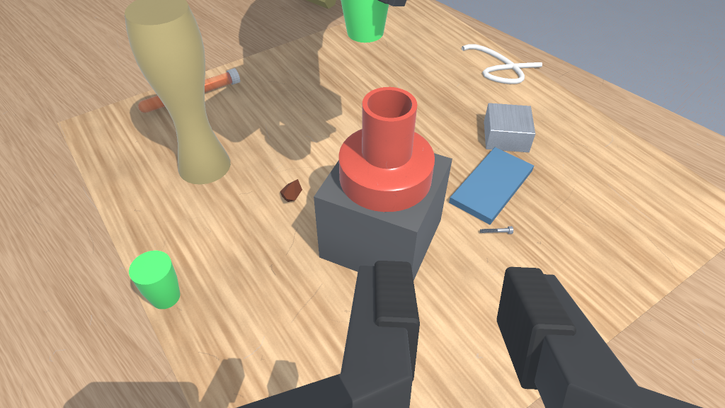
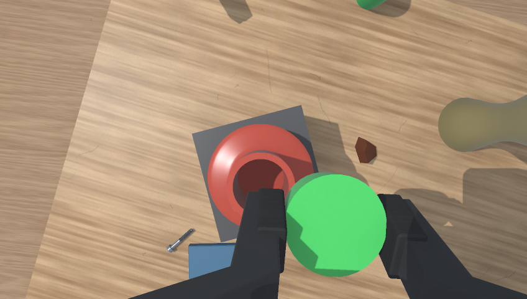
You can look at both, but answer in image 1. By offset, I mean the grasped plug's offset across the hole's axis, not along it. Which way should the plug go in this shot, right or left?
It should go right.
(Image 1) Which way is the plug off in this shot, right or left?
It's off to the left.
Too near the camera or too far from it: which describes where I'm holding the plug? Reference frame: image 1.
Too far from it.
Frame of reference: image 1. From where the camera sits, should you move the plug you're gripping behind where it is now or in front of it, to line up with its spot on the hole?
In front
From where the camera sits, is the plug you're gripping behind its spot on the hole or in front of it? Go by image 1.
Behind
